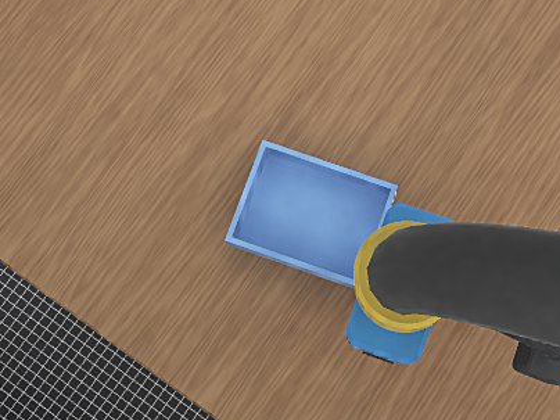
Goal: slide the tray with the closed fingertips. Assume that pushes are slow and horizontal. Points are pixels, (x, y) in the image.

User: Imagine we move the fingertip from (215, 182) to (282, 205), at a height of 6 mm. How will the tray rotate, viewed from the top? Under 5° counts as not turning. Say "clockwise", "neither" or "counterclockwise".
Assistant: neither
